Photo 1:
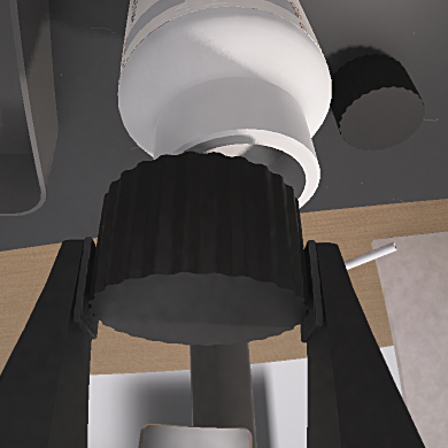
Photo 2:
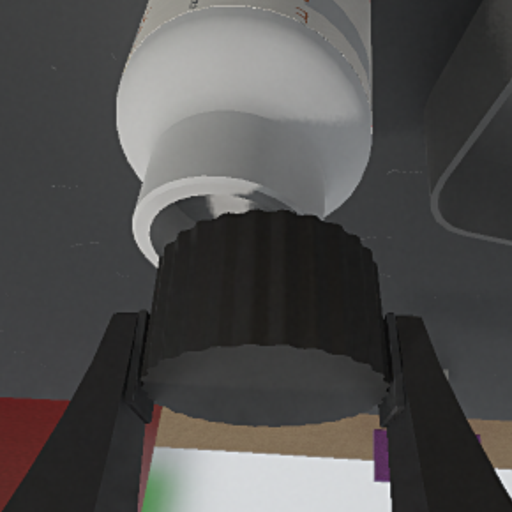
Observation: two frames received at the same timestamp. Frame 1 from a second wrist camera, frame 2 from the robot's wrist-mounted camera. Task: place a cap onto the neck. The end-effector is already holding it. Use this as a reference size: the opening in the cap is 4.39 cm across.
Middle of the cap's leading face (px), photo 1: [200, 215]
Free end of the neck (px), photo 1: [237, 190]
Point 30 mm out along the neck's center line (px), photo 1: [250, 300]
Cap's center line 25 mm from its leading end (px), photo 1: [198, 313]
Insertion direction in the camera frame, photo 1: [-0.05, -0.90, 0.44]
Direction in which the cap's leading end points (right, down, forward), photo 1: [0.02, -0.90, 0.44]
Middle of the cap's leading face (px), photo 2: [267, 283]
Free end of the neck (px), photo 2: [227, 250]
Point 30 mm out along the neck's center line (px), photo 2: [207, 372]
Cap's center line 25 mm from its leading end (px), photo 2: [264, 390]
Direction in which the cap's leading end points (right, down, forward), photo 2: [0.02, -0.90, 0.44]
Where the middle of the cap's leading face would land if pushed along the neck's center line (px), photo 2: [270, 255]
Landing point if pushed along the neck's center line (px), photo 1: [199, 190]

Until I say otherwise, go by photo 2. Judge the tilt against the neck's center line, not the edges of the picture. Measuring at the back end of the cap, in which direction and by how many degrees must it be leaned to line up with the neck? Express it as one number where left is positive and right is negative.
+4°

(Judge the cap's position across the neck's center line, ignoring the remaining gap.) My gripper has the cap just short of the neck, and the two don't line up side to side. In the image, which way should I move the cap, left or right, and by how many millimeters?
Left, 9.8 mm

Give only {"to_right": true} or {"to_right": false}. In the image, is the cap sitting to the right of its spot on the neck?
{"to_right": true}

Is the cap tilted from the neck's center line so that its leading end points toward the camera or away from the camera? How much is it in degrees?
Away, 1°
